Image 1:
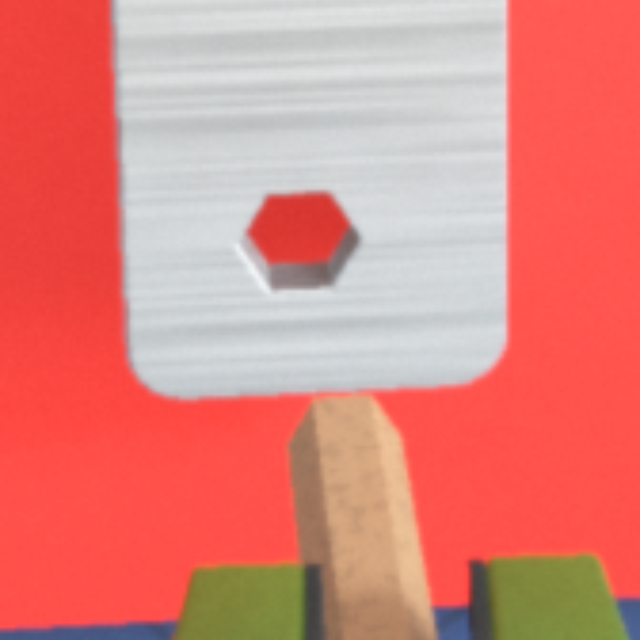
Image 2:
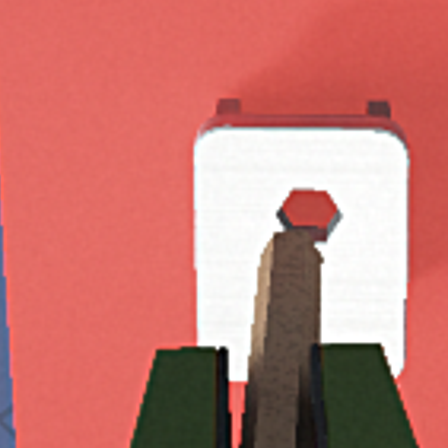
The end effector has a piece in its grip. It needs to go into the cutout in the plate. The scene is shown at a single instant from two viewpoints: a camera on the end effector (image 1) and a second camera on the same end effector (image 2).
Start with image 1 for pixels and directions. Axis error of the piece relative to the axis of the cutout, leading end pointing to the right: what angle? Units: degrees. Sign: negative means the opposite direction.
-0.4

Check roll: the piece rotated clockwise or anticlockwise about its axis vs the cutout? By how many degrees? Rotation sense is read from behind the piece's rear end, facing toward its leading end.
1.2 deg anticlockwise

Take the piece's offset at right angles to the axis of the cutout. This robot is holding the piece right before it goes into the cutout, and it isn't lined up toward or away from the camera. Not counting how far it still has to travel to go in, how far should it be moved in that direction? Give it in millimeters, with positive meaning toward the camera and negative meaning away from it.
+5.0 mm

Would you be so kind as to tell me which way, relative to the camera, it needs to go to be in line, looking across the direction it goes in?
Toward the camera
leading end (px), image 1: (342, 437)
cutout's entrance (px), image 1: (299, 242)
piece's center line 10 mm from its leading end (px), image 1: (355, 524)
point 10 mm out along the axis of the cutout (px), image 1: (307, 313)
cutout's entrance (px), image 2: (309, 216)
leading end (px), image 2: (291, 254)
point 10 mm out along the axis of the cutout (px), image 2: (307, 257)
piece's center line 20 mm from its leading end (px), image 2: (284, 353)
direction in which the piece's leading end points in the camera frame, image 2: [0.08, -0.27, 0.96]
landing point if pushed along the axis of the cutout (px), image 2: (295, 181)
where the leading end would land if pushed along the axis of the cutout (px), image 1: (325, 303)

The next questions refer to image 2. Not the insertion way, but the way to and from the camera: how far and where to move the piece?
4.8 mm farther from the camera

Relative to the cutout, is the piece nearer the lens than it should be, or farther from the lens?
Nearer
